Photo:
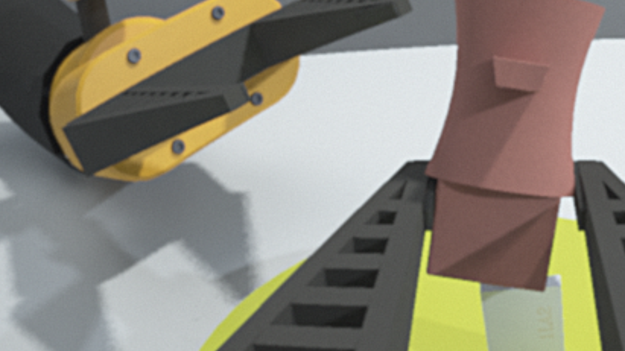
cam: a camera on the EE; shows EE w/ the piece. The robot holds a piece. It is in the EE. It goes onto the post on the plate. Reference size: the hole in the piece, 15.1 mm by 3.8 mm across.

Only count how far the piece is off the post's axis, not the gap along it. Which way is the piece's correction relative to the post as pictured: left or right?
Right

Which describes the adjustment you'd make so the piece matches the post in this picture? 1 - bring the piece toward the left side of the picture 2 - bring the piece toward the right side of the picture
2

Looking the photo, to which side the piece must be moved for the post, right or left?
Right

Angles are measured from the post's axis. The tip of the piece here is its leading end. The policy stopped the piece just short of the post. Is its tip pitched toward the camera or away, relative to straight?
Its tip is pitched toward the camera.

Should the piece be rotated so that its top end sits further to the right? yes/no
no

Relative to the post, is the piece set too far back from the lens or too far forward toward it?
Too far forward toward the lens, 4.4 mm.

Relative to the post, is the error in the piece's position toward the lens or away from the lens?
Toward the lens

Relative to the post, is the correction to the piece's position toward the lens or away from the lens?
Away from the lens
